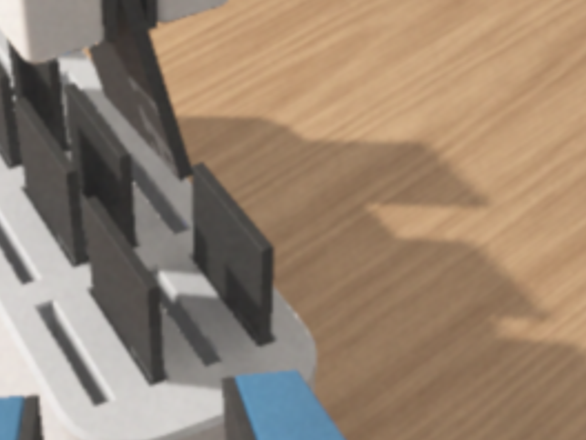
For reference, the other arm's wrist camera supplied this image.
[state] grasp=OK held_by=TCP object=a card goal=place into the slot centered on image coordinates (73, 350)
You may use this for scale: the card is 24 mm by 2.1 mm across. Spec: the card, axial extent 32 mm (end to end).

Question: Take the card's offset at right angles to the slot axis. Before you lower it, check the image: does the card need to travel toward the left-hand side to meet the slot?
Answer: Yes
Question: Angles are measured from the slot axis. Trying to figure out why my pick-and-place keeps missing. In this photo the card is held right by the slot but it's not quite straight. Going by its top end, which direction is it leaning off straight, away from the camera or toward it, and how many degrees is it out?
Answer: Toward the camera, 4°
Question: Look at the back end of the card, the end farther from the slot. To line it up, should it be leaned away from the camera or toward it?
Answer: Away
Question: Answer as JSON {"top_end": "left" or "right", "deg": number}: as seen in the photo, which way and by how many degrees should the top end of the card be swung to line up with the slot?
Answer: {"top_end": "right", "deg": 12}
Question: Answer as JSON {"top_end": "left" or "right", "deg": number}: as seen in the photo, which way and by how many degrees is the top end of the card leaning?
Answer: {"top_end": "left", "deg": 12}
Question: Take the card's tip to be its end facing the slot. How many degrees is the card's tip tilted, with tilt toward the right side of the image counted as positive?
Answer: 12°
